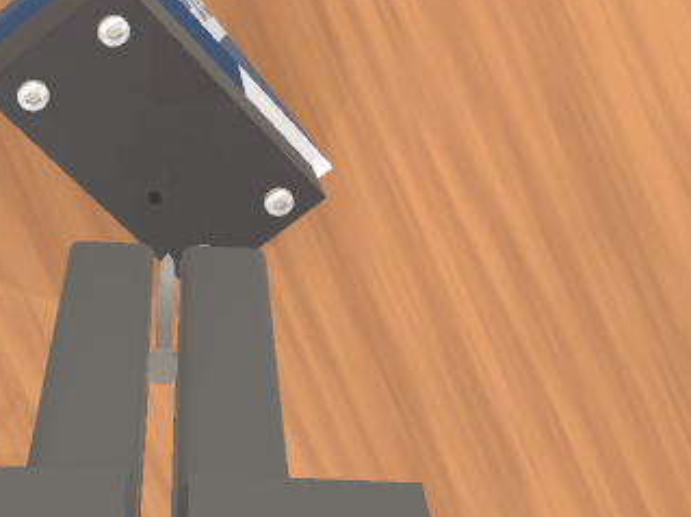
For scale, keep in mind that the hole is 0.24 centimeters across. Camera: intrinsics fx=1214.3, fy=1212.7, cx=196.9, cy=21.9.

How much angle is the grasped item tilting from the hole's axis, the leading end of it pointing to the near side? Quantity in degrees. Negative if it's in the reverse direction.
-7
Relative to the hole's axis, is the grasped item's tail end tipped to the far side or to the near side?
near side
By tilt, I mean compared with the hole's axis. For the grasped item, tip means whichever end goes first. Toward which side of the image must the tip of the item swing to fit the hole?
Left
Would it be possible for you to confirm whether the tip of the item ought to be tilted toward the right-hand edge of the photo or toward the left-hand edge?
It ought to be tilted toward the left-hand edge.
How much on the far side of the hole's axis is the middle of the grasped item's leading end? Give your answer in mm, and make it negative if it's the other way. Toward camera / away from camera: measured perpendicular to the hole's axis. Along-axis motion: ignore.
-1
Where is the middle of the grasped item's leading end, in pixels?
(167, 254)
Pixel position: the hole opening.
(155, 197)
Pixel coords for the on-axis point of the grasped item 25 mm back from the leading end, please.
(162, 361)
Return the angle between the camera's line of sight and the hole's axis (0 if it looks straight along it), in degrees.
33°
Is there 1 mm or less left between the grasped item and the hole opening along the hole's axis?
no
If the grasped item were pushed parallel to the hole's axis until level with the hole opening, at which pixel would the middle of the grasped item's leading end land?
(155, 194)
